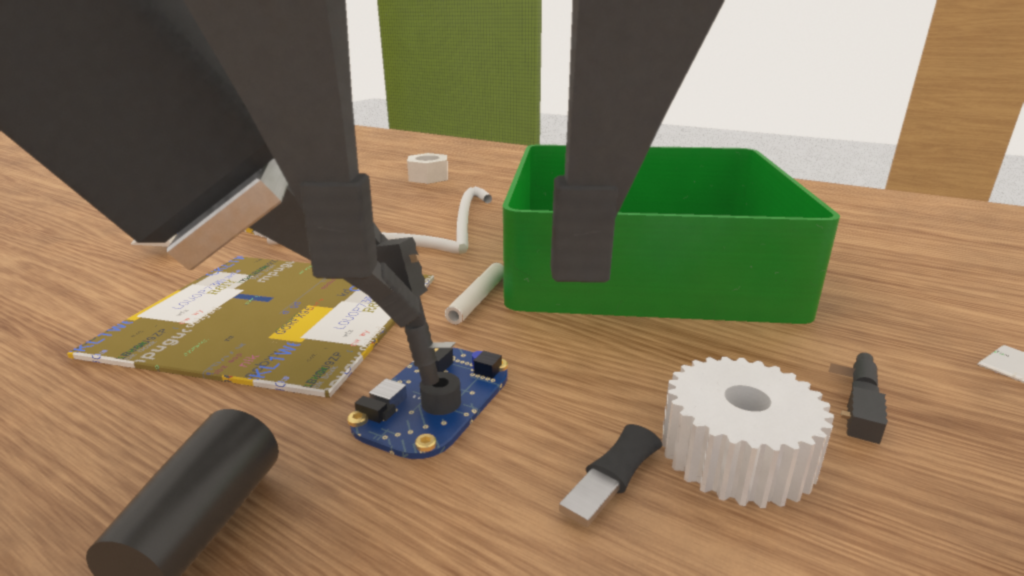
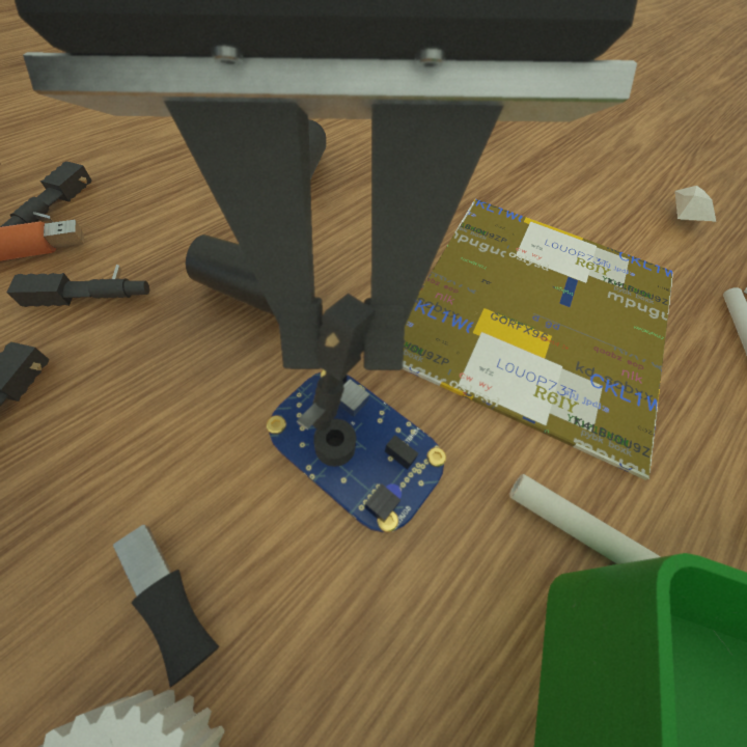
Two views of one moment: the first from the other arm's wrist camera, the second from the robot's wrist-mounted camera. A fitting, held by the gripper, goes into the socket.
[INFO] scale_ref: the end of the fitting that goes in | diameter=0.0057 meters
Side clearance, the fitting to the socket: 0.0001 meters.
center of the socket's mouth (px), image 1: (439, 382)
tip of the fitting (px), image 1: (430, 381)
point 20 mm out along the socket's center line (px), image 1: (436, 331)
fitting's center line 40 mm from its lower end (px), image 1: (400, 266)
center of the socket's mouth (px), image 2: (335, 437)
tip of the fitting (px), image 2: (321, 423)
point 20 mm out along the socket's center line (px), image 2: (334, 410)
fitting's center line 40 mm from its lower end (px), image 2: (344, 335)
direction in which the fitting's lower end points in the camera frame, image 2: [-0.25, 0.63, 0.74]
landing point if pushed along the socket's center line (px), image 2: (321, 427)
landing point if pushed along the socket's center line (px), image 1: (431, 391)
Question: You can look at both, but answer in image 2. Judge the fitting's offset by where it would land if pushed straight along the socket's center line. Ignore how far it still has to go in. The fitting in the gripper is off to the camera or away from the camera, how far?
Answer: Away from the camera, 4 mm.
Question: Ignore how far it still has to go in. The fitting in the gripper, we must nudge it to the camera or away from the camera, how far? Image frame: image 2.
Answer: To the camera, 4 mm.
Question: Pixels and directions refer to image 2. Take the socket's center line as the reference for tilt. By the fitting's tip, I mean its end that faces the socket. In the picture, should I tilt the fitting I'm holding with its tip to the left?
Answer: No
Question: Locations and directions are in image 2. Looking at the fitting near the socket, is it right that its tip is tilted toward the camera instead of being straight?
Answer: Yes
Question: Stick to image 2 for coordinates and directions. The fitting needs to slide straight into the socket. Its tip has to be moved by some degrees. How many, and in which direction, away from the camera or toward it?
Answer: 7.9 degrees, away from the camera.
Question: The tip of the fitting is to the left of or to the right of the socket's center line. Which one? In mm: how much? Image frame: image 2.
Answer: left, 4 mm
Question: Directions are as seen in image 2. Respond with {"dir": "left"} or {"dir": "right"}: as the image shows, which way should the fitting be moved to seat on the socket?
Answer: {"dir": "right"}
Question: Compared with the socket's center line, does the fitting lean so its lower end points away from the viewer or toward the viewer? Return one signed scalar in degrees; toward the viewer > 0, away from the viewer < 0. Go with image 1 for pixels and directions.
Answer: 9.4
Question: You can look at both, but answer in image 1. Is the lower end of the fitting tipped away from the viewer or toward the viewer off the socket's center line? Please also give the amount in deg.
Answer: toward, 9.4°
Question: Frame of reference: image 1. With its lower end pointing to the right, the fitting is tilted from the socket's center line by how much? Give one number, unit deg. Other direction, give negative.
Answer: 9.6
